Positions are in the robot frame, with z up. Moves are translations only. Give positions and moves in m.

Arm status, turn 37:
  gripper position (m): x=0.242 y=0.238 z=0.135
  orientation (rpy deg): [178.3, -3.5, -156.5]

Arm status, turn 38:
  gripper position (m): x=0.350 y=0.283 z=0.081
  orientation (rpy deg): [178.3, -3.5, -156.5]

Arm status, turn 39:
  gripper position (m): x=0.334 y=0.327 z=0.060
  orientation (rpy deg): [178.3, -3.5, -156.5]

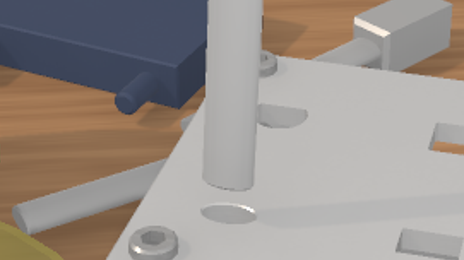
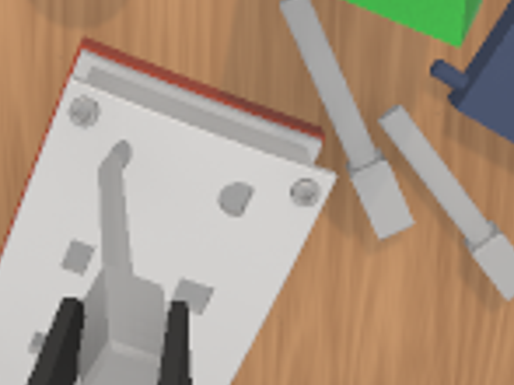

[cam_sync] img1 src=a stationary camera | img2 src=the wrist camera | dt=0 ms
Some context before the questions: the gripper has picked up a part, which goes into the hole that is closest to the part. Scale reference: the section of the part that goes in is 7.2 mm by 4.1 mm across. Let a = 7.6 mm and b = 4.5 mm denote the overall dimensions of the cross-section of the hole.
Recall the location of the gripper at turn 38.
x=0.350 y=0.283 z=0.081
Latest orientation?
[178.3, -3.5, -156.5]
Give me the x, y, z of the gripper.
x=0.334 y=0.327 z=0.060
